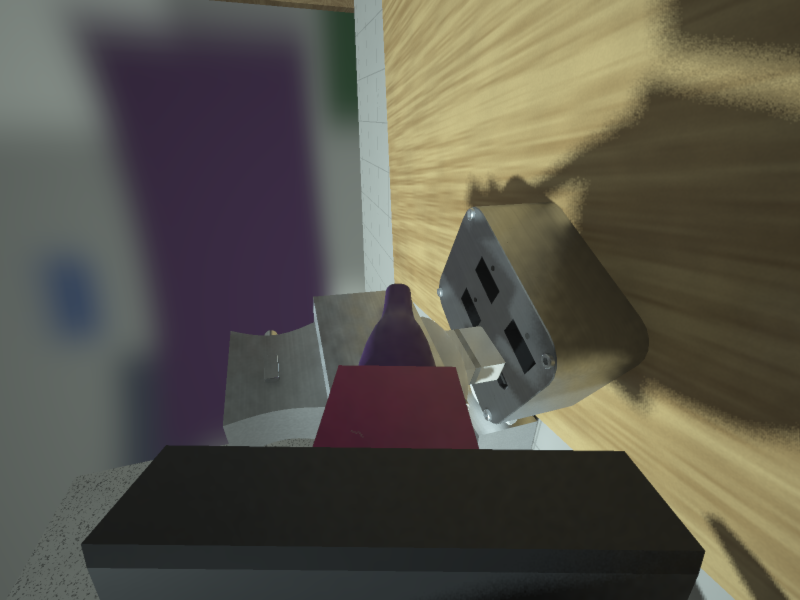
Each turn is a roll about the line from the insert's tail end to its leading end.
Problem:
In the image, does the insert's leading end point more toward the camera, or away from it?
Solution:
away
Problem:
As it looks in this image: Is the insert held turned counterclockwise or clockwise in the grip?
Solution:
clockwise
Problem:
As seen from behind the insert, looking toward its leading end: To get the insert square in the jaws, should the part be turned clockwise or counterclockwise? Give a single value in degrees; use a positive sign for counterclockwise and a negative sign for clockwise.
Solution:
20.3
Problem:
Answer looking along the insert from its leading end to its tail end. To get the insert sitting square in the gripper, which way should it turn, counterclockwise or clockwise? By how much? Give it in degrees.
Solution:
20.3° clockwise
